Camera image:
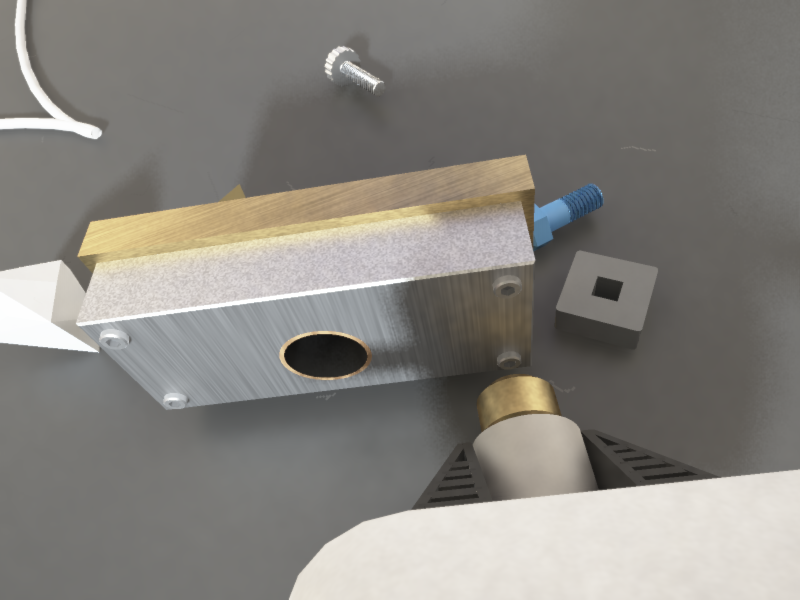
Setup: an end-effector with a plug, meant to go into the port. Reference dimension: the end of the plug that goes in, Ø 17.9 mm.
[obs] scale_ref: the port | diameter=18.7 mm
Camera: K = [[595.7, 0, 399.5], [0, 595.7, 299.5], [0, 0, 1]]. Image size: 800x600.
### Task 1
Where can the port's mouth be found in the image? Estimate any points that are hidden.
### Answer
(326, 356)
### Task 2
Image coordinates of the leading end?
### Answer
(513, 389)
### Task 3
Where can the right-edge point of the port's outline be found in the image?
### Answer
(367, 353)
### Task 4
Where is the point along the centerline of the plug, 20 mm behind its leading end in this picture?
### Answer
(532, 469)
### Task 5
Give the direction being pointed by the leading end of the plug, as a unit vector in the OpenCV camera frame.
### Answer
[-0.07, -0.73, 0.68]
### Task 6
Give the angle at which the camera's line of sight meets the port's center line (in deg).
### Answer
58 degrees
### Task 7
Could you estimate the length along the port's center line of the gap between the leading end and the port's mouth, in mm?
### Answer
6.0 mm
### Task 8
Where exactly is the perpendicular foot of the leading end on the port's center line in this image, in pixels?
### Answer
(325, 380)
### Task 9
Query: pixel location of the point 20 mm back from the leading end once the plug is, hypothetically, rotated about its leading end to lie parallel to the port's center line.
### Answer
(528, 473)
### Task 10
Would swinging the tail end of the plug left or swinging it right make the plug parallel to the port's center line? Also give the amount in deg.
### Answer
left, 2 degrees
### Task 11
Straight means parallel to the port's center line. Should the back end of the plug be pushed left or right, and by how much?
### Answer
Left, 2°
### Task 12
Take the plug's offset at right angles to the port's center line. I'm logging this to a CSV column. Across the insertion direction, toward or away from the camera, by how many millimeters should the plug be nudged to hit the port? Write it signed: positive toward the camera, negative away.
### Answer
10.7
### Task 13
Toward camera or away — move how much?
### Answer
10.7 mm toward the camera.
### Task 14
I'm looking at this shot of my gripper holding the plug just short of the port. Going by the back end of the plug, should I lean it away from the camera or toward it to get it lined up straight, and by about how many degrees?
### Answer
Away from the camera, 6°
